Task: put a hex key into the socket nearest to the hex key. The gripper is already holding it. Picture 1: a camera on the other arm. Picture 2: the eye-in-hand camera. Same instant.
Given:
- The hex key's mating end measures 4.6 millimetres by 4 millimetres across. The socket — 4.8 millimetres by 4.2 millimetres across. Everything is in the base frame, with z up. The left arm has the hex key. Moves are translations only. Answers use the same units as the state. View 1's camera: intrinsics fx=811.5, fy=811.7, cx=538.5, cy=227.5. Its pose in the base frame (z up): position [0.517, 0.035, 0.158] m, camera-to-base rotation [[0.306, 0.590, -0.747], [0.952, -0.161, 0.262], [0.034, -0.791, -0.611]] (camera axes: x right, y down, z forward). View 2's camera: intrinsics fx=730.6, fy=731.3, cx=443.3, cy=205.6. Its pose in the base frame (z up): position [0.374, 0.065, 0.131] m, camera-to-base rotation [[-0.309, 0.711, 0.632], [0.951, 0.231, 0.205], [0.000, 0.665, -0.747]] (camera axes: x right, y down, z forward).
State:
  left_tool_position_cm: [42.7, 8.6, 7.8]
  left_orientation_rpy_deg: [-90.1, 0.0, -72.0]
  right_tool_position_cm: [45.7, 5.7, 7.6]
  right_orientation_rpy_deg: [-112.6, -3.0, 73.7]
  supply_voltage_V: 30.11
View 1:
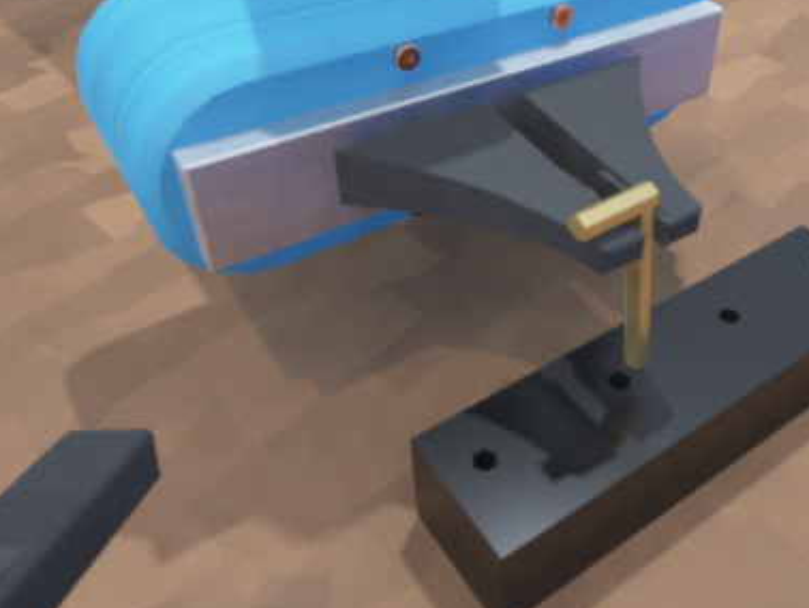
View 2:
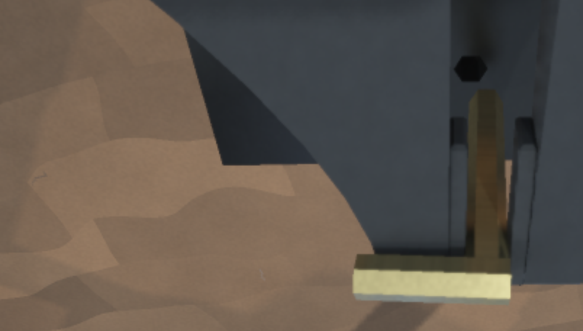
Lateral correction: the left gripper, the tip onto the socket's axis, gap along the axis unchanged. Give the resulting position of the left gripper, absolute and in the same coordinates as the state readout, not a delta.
[42.6, 8.4, 7.8]
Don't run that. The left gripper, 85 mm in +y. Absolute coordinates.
[42.7, 17.1, 7.8]
